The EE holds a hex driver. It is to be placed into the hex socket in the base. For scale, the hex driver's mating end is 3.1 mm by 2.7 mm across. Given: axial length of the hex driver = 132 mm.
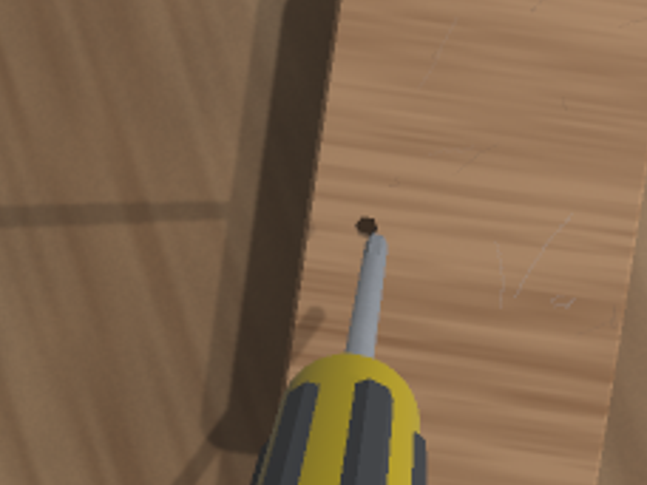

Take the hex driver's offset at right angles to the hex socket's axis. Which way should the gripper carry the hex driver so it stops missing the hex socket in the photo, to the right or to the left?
It should carry it to the left.
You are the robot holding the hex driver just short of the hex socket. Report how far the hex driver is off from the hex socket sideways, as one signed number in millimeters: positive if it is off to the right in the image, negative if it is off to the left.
+1.3 mm
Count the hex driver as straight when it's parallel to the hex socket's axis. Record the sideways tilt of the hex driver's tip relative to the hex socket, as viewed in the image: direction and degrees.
Right, 3.8°
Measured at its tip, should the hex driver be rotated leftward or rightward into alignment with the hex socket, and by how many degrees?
Leftward, 3.8°
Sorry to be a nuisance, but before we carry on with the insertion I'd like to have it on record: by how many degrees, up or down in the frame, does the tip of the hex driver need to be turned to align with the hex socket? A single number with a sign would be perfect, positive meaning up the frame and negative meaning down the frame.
-3.6°
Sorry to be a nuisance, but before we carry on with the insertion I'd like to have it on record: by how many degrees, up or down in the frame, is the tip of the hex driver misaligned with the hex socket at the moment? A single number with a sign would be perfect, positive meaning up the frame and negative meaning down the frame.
+3.6°
